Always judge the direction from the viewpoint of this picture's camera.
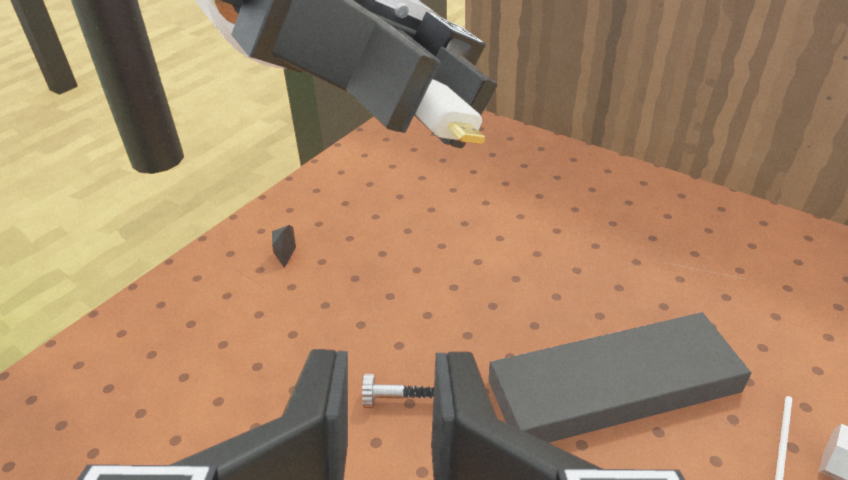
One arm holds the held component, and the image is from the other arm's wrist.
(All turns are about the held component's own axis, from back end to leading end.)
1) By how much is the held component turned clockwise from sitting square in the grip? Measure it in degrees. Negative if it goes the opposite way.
-7

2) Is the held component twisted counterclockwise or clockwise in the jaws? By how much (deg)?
7° counterclockwise
